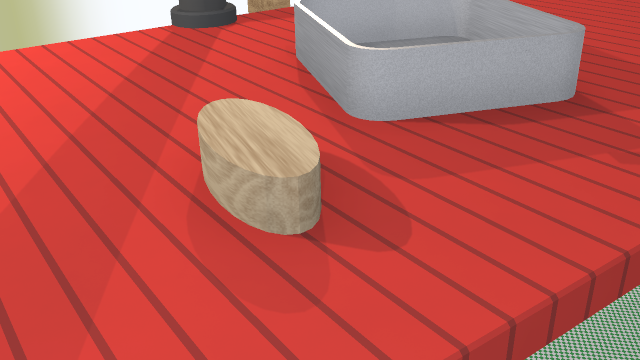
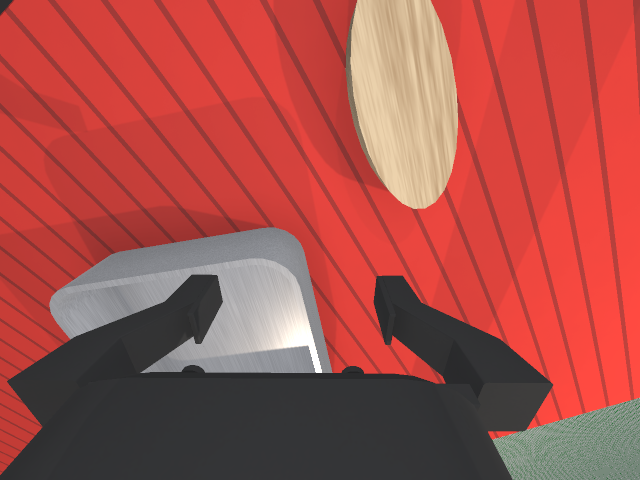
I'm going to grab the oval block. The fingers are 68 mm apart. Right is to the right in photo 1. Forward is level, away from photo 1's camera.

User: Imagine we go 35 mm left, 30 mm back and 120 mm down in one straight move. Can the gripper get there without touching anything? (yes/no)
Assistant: no
